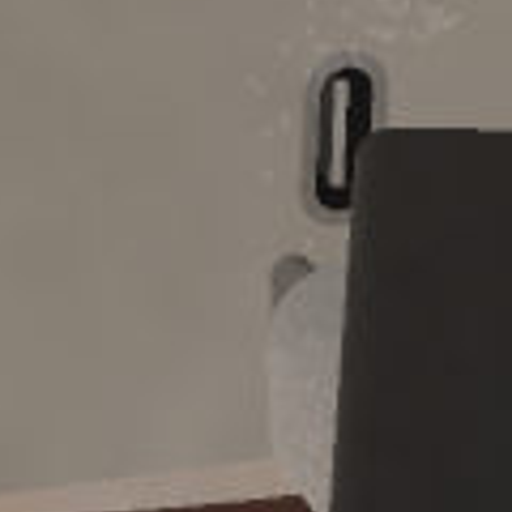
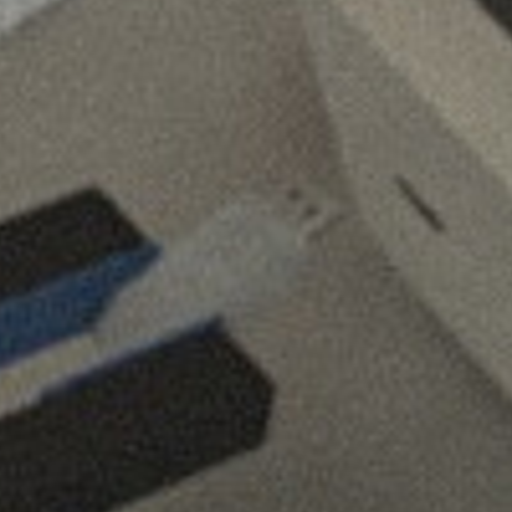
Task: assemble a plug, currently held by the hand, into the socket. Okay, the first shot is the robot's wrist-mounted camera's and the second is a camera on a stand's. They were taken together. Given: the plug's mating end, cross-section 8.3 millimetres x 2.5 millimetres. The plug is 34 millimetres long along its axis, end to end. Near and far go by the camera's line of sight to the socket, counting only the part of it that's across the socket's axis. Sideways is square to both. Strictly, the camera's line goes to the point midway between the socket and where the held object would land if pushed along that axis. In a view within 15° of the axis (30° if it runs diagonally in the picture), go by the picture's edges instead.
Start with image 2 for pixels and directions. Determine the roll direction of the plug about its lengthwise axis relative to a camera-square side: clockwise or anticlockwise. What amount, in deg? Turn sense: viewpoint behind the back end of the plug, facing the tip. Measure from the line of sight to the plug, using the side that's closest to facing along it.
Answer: Unclear from this view: somewhere between 27° anticlockwise and 64° anticlockwise. A closer look or another angle would help.

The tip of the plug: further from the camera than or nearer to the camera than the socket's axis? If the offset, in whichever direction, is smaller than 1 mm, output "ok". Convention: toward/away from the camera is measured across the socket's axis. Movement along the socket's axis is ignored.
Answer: nearer

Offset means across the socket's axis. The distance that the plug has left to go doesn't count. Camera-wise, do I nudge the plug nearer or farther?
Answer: farther

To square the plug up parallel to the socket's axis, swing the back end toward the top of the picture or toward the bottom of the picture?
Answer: up

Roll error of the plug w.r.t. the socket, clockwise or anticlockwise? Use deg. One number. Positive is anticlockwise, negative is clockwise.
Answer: 4

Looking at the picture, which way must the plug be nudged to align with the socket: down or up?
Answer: Down

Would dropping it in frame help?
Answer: Yes

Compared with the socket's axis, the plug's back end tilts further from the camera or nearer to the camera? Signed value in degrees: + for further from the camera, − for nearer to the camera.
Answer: 0

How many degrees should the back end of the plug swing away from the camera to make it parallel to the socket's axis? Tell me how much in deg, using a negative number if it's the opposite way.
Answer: 0
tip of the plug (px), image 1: (291, 320)
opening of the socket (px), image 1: (343, 139)
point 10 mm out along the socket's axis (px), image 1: (404, 212)
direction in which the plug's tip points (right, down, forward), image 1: [-0.40, -0.48, 0.78]
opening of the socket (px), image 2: (420, 205)
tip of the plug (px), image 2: (325, 192)
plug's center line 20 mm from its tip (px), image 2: (201, 290)
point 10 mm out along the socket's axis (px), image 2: (357, 250)
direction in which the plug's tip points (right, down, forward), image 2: [0.73, -0.59, 0.35]
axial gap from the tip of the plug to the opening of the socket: 9.6 mm
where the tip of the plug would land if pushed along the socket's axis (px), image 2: (385, 149)
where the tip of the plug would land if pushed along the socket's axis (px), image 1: (239, 245)
